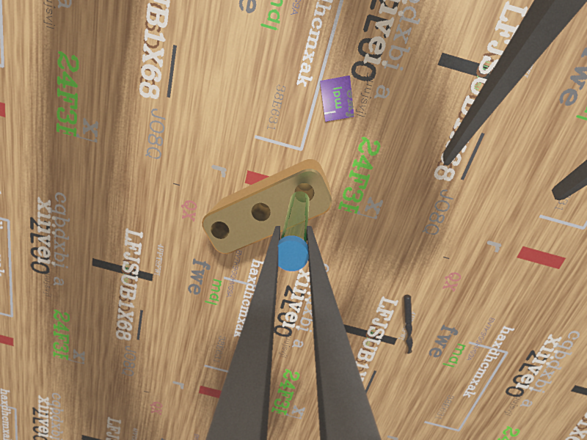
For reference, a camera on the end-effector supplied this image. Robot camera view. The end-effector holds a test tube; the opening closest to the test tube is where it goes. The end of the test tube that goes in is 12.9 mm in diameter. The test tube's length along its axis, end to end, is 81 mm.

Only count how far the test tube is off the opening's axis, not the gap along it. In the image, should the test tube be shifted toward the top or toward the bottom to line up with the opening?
Toward the bottom

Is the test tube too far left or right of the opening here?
left

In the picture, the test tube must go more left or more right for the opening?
More right

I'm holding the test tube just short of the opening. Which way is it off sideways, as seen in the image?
Left.

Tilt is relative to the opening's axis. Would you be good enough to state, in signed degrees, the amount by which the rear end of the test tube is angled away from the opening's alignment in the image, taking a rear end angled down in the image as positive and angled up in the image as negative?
+2.2°

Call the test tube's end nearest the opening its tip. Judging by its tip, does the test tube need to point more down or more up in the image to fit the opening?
down
